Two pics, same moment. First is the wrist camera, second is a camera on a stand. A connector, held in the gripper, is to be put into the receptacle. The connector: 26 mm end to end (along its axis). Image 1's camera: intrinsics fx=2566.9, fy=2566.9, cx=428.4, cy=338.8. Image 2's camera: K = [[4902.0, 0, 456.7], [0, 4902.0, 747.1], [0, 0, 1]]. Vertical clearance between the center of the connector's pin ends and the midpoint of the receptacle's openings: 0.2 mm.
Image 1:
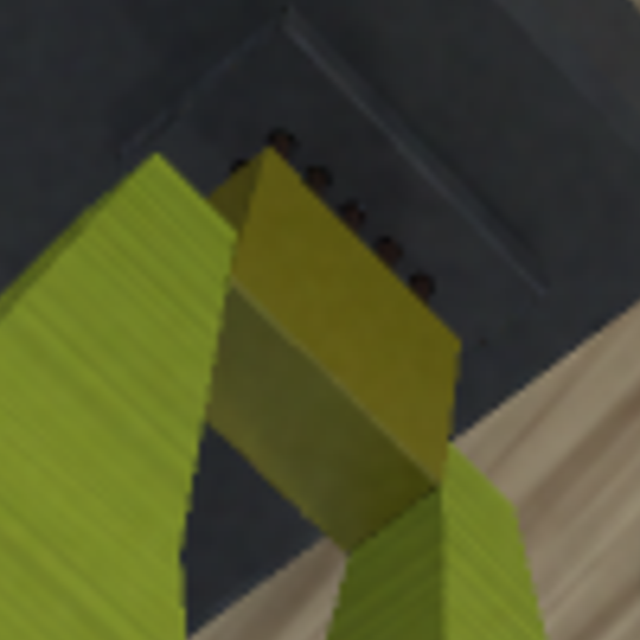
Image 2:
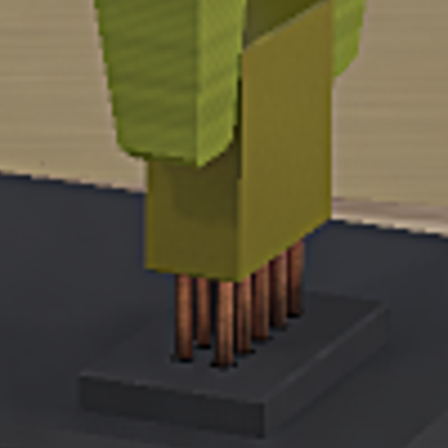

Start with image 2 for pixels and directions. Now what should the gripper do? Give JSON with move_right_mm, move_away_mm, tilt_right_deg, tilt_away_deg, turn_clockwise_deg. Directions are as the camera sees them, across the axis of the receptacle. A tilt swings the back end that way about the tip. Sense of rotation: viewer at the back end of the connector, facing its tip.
{"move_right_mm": -0.2, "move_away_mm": 0.0, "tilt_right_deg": 0, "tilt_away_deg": 0, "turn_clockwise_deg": 0}
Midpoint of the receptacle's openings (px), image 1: [332, 231]
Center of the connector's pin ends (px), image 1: [332, 230]
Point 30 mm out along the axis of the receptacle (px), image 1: [281, 454]
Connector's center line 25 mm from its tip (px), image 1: [291, 410]
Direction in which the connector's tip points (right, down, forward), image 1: [0.07, -0.47, 0.88]
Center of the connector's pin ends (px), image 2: [239, 333]
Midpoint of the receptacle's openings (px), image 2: [237, 335]
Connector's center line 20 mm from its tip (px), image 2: [241, 92]
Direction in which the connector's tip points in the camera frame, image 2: [-0.02, 0.92, 0.40]
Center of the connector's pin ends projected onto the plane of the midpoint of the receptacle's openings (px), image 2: [239, 335]
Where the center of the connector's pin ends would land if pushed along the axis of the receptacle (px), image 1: [333, 229]

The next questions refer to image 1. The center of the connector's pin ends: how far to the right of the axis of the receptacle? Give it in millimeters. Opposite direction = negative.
0
